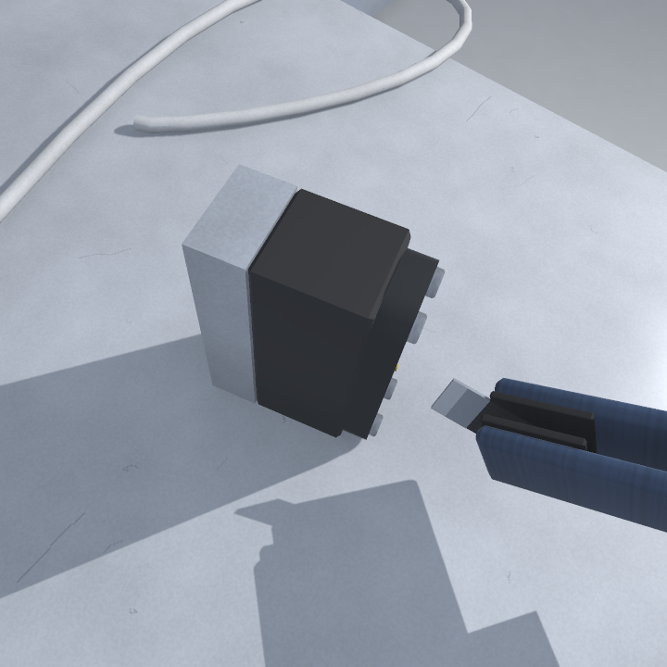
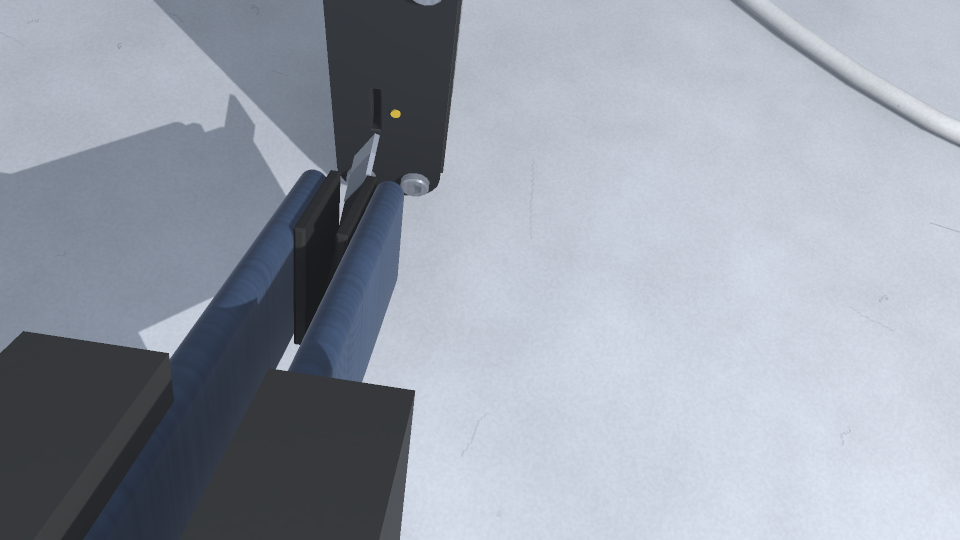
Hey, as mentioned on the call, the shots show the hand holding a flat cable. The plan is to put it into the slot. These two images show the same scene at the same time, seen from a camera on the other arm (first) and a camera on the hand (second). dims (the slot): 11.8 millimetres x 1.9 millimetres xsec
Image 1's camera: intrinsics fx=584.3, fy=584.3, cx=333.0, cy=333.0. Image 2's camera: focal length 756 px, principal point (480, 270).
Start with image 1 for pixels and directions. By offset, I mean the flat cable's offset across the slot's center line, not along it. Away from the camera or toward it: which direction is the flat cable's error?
Toward the camera.
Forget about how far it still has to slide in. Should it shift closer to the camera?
No
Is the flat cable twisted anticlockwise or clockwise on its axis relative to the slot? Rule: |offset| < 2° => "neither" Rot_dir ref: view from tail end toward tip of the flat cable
Clockwise
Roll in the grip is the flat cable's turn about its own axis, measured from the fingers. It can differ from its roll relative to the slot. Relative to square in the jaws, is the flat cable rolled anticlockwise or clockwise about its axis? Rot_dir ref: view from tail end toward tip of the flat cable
Clockwise
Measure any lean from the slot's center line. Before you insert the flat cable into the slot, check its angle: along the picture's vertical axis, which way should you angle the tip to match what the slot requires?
Down
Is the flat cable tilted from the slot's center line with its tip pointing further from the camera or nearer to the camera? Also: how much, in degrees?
Nearer, 7°
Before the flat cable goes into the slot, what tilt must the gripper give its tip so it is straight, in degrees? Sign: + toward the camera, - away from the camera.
-7°
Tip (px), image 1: (442, 393)
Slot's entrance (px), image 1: (390, 380)
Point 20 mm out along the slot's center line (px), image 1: (465, 411)
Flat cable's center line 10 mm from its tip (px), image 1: (477, 413)
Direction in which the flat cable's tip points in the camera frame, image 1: [-0.87, -0.50, 0.00]
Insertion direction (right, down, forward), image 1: [-0.92, -0.37, 0.12]
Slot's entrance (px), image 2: (375, 110)
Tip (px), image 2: (366, 146)
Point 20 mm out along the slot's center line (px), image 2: (361, 189)
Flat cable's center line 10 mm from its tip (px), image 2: (356, 192)
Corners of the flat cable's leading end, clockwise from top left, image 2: (375, 133), (379, 135), (358, 157), (354, 156)
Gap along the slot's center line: 12.7 mm
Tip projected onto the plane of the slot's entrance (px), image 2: (375, 96)
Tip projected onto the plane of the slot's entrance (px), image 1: (393, 373)
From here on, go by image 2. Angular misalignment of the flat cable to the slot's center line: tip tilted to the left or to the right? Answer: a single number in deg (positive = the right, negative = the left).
2
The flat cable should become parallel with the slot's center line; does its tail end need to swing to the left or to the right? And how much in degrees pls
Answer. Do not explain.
Right, 2°
